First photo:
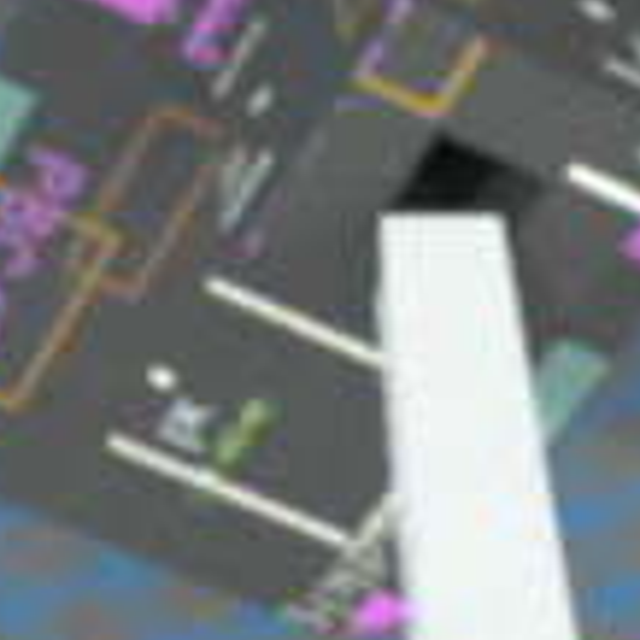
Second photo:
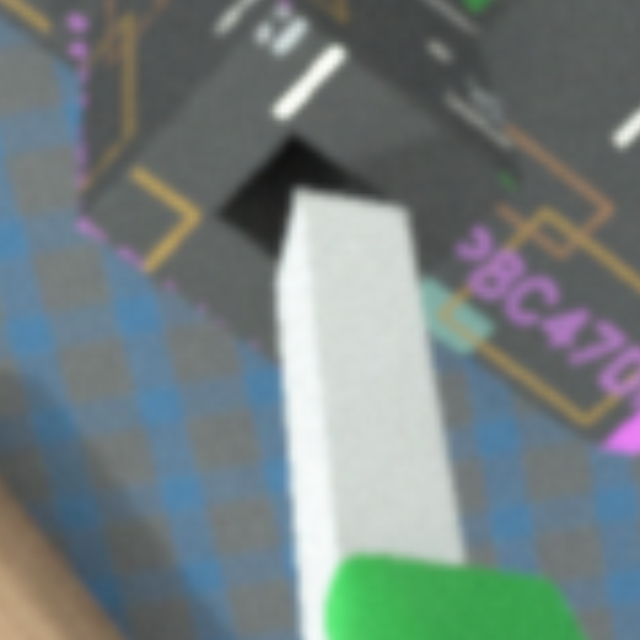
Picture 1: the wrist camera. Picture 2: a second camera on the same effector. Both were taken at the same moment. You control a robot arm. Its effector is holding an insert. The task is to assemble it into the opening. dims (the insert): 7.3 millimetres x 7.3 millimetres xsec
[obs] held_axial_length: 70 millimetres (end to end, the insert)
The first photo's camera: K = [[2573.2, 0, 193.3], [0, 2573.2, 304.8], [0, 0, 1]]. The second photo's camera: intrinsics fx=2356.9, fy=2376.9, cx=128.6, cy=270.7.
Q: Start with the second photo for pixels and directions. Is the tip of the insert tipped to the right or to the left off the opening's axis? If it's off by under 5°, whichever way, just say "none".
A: none
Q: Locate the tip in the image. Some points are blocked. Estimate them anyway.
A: x=340, y=242
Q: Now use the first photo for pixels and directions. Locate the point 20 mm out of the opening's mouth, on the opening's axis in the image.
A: x=495, y=387
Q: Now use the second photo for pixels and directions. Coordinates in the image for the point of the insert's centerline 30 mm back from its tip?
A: x=372, y=506
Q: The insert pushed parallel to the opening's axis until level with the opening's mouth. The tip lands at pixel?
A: x=338, y=231
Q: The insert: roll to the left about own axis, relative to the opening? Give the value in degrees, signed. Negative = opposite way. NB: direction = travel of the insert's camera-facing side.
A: 29
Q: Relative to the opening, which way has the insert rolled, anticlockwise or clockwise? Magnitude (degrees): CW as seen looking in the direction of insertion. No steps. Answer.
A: anticlockwise, 29°
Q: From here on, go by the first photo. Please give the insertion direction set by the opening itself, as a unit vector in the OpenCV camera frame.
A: [-0.01, -0.54, 0.84]
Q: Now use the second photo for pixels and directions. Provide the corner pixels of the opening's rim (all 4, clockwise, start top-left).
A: x=293, y=131, x=383, y=198, x=304, y=279, x=214, y=214
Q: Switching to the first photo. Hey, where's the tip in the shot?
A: x=438, y=264
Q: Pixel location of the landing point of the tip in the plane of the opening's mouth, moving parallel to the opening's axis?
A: x=435, y=252
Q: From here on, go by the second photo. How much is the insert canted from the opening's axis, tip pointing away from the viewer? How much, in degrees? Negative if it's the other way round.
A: -1
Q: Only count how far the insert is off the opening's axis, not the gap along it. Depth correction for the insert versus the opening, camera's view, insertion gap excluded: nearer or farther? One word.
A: nearer
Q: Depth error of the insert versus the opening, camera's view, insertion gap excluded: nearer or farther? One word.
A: farther
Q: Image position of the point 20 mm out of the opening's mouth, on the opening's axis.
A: x=321, y=362
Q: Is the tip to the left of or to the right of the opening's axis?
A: right
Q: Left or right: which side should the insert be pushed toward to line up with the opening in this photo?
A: left
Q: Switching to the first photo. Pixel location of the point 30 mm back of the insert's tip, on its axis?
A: x=475, y=549
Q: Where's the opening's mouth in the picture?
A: x=461, y=209
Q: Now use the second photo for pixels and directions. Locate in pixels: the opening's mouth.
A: x=299, y=206
